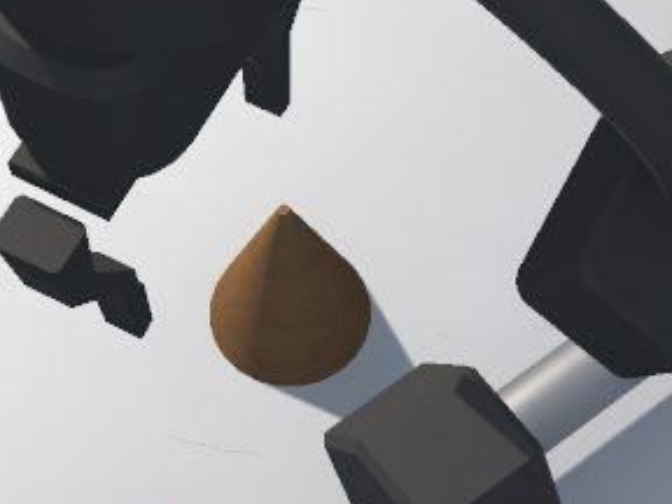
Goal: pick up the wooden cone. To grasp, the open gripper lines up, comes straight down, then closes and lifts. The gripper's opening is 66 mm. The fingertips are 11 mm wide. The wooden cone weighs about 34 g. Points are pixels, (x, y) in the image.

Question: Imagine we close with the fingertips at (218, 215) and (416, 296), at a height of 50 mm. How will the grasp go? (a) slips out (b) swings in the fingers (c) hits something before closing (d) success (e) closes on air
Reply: d
